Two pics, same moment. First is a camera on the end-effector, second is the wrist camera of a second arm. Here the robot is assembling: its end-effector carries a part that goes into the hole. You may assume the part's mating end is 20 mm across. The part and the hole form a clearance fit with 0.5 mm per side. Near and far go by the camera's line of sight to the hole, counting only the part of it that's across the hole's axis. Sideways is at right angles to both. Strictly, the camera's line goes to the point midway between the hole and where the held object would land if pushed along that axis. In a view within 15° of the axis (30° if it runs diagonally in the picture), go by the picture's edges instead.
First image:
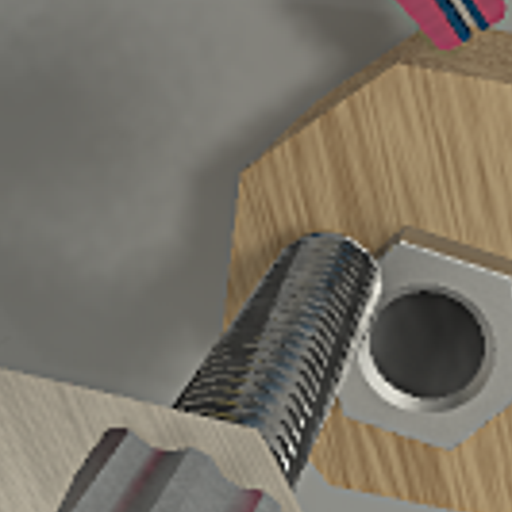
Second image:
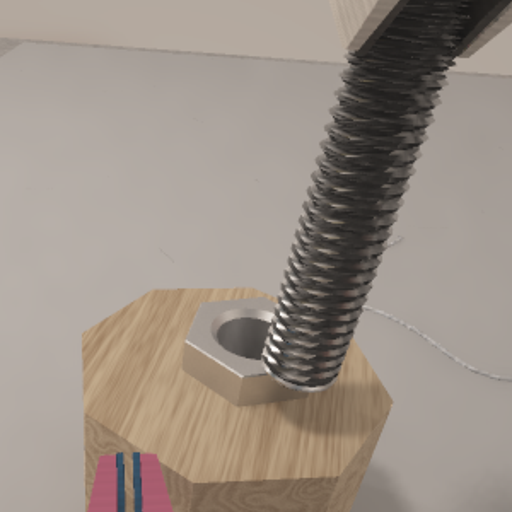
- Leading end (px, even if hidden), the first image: [328, 281]
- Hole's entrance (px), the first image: [425, 349]
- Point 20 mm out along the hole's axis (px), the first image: [413, 393]
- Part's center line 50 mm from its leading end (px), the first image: [254, 410]
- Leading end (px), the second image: [298, 369]
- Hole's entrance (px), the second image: [254, 332]
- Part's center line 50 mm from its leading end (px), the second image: [358, 181]
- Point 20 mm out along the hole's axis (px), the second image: [266, 272]
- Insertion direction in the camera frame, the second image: [-0.04, 0.80, 0.60]
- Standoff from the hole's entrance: 3.2 mm
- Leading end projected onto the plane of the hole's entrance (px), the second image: [295, 378]
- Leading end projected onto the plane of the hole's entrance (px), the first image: [332, 276]
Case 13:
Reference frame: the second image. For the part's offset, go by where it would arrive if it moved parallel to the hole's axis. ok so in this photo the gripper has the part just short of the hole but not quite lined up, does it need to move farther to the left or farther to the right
farther to the left
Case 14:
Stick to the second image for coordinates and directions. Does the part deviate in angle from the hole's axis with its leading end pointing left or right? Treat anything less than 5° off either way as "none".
none
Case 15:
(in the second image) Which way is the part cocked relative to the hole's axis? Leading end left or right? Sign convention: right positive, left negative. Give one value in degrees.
-2.9
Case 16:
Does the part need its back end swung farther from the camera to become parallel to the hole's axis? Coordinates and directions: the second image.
No
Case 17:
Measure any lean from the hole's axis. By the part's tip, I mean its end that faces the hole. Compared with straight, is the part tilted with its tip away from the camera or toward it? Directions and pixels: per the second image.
It's tilted with its tip toward the camera.
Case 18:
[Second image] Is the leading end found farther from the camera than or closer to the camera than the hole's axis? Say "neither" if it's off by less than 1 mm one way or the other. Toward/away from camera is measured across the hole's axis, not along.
Closer
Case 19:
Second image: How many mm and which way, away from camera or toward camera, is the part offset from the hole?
16.7 mm toward the camera.
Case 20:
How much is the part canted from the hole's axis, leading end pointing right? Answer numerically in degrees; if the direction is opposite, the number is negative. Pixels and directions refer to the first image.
0.9
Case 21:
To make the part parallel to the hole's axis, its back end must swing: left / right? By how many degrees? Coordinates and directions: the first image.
Right, 0.9°
